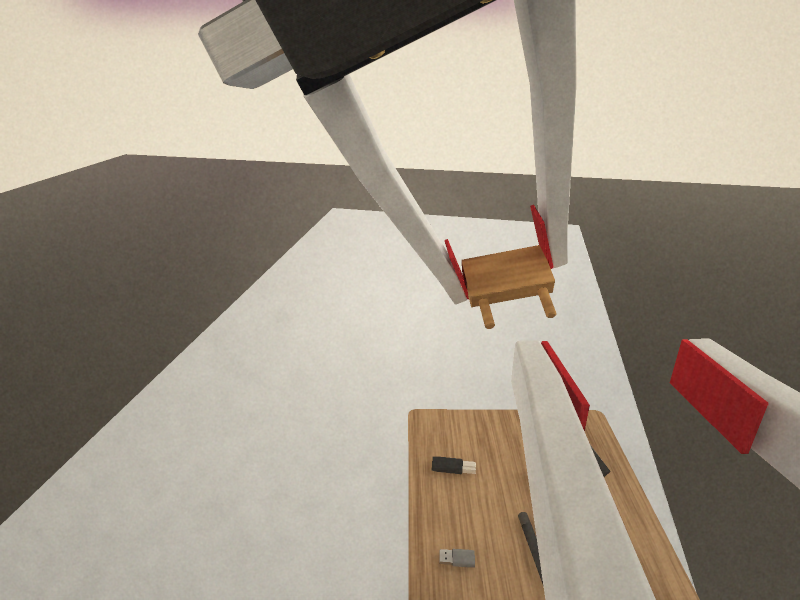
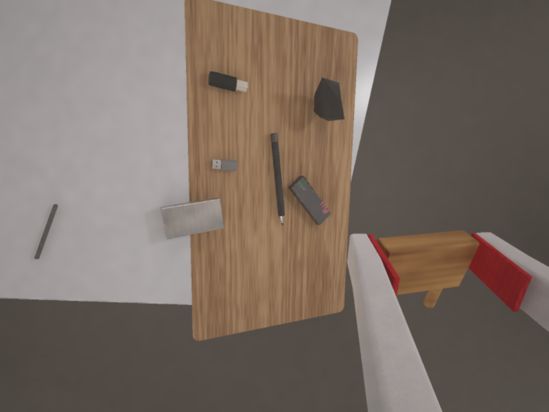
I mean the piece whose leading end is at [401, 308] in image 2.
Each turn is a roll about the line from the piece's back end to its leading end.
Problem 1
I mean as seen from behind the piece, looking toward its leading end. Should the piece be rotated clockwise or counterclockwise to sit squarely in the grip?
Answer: clockwise

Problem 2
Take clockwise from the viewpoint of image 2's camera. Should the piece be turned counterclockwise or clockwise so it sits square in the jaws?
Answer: clockwise

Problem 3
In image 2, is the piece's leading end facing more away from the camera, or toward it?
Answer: away

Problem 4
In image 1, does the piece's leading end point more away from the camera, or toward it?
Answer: toward
